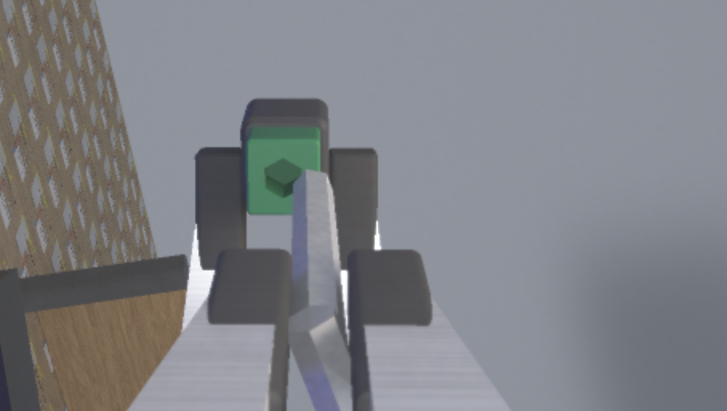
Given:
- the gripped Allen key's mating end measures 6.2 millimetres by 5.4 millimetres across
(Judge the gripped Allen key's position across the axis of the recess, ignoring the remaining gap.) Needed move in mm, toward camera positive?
-2 mm
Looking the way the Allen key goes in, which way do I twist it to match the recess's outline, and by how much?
Clockwise, 20°
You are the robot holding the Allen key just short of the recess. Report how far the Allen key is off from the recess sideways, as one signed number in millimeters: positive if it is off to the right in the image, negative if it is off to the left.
+5 mm
